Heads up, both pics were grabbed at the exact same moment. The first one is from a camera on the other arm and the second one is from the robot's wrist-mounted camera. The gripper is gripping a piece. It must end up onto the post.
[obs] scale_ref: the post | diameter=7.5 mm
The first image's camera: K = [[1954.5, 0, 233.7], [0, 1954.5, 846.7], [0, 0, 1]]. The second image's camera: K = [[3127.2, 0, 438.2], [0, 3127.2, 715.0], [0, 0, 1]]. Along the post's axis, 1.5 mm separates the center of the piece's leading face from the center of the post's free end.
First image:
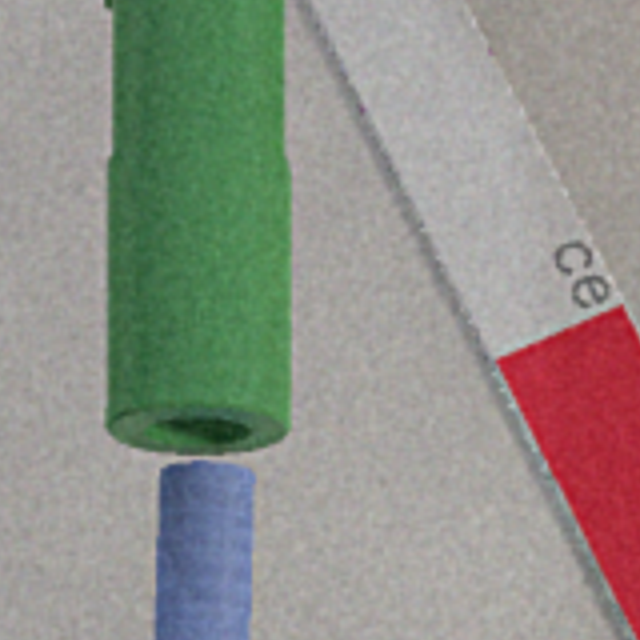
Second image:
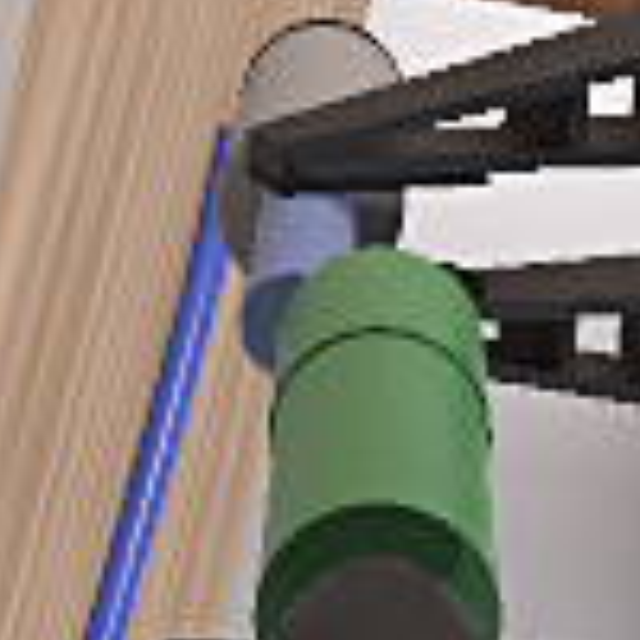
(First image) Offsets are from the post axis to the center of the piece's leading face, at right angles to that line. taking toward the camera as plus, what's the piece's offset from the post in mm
+6.0 mm
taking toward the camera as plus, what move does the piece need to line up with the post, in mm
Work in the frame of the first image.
-6.0 mm
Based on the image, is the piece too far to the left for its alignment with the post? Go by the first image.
Yes
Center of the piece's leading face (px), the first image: (198, 432)
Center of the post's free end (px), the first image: (207, 473)
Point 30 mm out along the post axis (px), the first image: (218, 100)
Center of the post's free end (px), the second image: (293, 326)
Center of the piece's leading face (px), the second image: (380, 345)
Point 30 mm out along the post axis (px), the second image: (275, 449)
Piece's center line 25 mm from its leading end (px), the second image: (379, 459)
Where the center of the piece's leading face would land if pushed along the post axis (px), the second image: (380, 340)
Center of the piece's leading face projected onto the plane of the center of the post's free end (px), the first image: (197, 452)
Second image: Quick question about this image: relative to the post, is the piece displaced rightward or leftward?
It's displaced rightward.
